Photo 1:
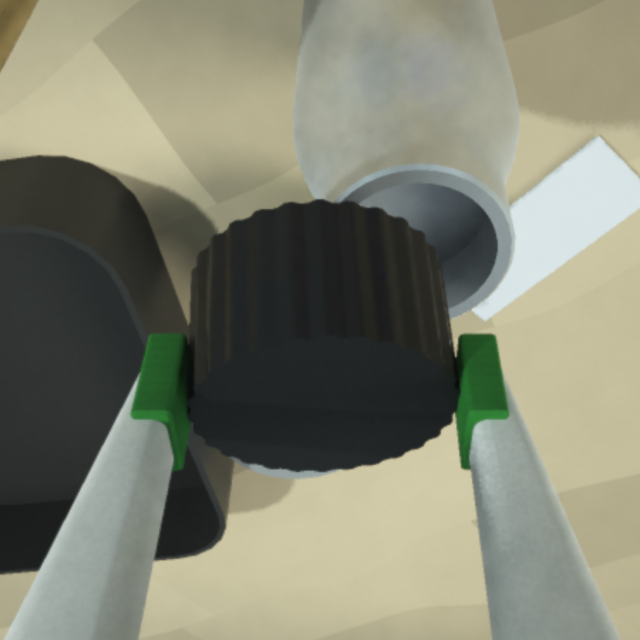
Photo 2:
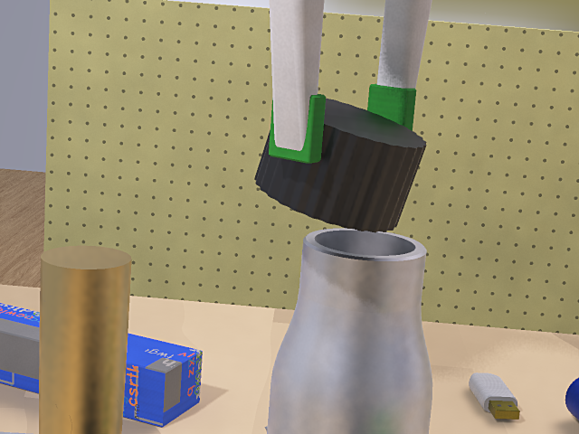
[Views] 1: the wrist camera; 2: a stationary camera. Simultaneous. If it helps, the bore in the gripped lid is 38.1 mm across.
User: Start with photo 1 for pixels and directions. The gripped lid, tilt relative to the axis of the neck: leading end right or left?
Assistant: left

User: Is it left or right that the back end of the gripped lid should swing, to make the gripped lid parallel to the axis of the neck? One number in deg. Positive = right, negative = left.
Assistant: -3.6

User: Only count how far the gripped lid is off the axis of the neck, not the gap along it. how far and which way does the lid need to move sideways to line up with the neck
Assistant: 17 mm right

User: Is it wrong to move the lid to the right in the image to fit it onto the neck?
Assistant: No

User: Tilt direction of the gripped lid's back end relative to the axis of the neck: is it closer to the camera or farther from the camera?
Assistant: farther

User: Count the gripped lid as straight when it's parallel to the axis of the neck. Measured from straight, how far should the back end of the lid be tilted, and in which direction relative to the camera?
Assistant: 13.8°, toward the camera

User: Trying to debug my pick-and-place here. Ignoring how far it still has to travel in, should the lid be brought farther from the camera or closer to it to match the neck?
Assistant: Farther

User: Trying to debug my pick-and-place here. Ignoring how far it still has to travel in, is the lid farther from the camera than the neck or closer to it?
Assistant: Closer
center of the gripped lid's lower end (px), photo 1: (317, 286)
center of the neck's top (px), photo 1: (415, 253)
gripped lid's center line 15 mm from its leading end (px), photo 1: (322, 361)
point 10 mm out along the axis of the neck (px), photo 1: (418, 288)
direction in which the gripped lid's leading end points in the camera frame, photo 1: [-0.07, -0.86, 0.51]
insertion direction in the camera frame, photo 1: [0.00, -0.71, 0.70]
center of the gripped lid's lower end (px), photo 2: (326, 200)
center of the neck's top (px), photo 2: (364, 242)
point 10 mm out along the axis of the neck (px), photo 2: (368, 209)
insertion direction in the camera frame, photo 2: [-0.07, 0.97, 0.21]
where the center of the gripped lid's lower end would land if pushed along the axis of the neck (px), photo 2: (321, 249)
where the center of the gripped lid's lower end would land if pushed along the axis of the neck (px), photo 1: (319, 236)
